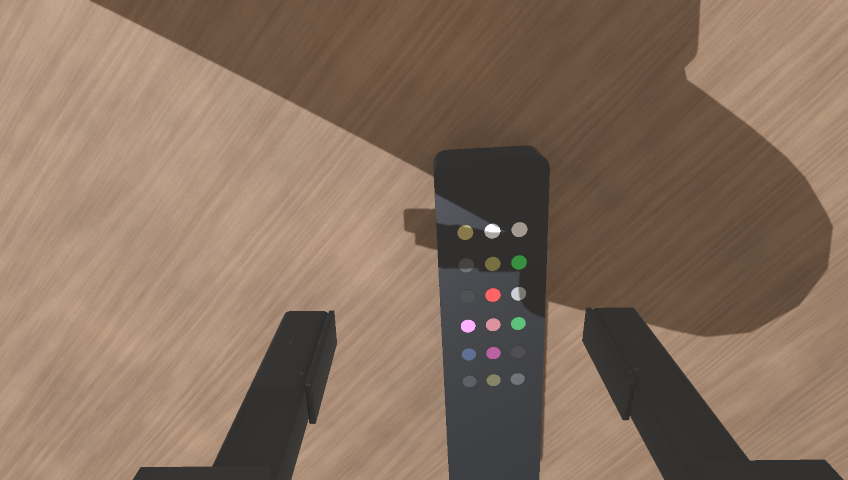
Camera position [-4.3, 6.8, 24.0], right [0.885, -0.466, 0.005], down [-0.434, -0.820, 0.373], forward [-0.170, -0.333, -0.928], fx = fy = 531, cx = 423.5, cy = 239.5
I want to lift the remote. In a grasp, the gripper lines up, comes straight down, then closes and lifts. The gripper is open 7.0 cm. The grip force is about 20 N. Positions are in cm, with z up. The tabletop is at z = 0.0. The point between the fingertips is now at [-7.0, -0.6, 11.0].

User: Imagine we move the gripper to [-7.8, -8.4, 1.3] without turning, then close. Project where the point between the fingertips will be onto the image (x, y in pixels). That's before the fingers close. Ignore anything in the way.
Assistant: [500, 349]

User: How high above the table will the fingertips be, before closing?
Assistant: 1.3 cm

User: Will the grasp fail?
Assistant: No

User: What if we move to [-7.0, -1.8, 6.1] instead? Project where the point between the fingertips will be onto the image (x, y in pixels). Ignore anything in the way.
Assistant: [465, 281]

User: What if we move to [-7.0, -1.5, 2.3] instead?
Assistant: [455, 237]
